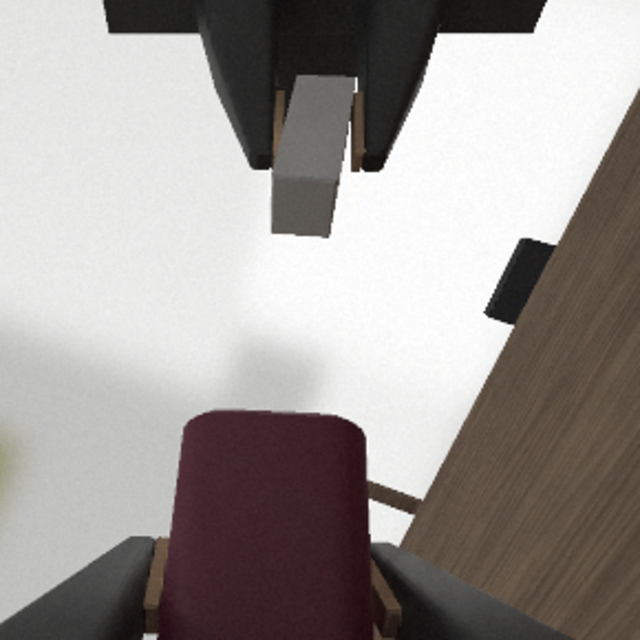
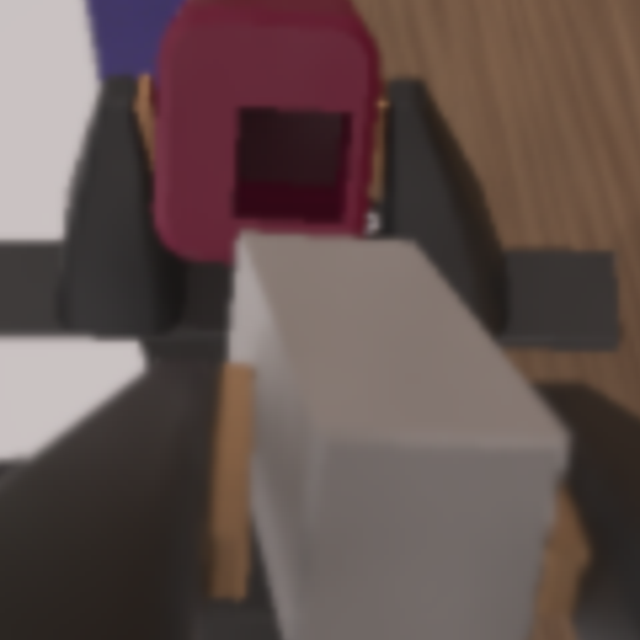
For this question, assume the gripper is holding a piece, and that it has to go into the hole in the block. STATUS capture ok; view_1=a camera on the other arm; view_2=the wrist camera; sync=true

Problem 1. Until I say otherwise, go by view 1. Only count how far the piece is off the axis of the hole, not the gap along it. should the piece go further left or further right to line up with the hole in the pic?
further left

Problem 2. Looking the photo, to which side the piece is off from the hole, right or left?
Right

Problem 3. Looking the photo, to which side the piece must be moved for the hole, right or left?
Left

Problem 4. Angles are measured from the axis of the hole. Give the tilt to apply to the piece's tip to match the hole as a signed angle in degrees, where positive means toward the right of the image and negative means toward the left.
+7.4°

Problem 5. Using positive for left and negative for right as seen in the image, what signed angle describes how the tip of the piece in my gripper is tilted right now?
7.4°

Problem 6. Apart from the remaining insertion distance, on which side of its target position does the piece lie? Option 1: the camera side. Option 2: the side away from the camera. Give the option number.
2

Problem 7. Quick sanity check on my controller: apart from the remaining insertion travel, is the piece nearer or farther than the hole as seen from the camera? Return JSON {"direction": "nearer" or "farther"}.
{"direction": "farther"}
